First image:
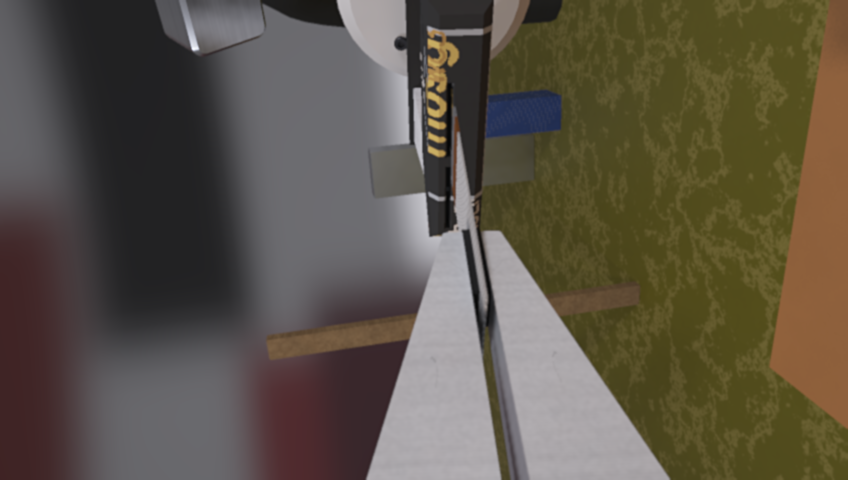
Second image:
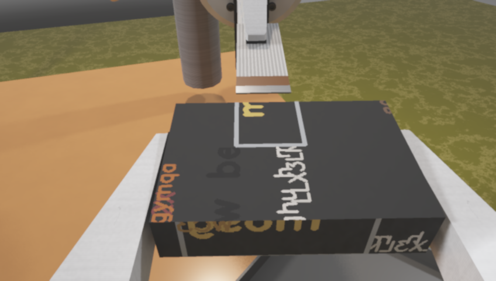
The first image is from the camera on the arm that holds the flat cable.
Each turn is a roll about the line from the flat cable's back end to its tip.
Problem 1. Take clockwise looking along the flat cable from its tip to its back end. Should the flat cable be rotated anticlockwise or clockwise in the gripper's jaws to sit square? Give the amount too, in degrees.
0 degrees
